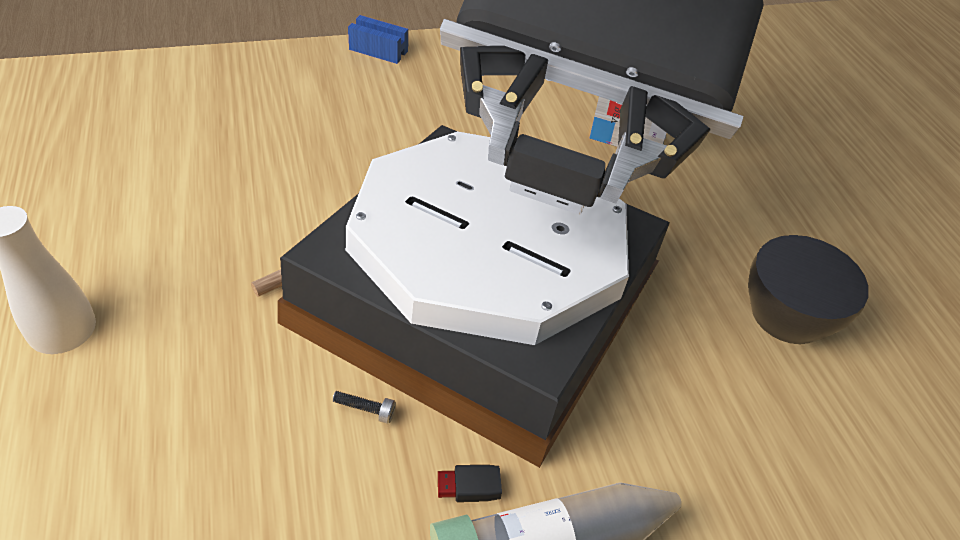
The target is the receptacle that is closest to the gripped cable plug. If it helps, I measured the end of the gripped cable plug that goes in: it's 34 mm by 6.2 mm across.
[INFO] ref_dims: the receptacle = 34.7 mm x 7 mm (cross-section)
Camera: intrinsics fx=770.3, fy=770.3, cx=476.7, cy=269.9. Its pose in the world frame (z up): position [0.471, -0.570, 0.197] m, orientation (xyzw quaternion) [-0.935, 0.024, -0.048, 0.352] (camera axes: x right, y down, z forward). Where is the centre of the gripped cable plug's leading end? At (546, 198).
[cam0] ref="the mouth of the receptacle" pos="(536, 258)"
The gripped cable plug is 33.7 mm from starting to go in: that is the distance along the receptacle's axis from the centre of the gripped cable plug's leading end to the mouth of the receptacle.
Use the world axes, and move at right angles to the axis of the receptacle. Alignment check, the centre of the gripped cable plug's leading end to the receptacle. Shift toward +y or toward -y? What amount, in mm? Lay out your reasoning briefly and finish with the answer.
Move to the right ≈ 1.9 mm, along [0.95, -0.30, -0.03]
Move further from the camera ≈ -2.9 mm, along [0.29, 0.95, -0.10]
y: 1.9 × -0.3 + -2.9 × 0.95 = -3.3 mm
=> -y, 3.3 mm
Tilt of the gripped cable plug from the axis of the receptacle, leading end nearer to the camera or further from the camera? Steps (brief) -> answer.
If it were straight, the gripped cable plug would be seen about 53° from end-on
It's seen about 39° from end-on
Its tail end leans 53 - 39 = 14° nearer to the camera, so its leading end points further from the camera
=> further
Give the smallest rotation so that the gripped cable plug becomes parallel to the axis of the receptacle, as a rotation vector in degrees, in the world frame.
[-15, 2, 1]
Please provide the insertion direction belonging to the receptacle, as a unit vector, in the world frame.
[-0.06, -0.08, -0.99]
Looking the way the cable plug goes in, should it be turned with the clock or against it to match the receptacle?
With it
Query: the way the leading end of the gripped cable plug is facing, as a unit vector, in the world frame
[-0.03, 0.17, -0.98]
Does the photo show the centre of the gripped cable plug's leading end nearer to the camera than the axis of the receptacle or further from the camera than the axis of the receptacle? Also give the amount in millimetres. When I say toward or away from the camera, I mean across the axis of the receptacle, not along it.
further, 2.9 mm
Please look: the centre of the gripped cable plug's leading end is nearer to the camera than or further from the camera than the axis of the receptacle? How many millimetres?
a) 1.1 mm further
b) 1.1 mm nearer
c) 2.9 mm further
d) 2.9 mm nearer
c
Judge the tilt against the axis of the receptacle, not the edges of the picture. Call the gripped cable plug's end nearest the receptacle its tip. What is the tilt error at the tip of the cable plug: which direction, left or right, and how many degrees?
Left, 3°
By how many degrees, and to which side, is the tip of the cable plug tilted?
3° to the left
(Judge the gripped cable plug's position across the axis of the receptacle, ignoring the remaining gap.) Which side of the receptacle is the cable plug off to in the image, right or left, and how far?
Left, 1.9 mm
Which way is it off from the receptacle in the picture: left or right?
Left
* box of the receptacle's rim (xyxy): [500, 239, 572, 278]
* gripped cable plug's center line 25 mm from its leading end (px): (557, 162)
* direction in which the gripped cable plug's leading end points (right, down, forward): [-0.12, 0.52, 0.85]
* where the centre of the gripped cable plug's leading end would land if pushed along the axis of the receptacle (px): (533, 253)
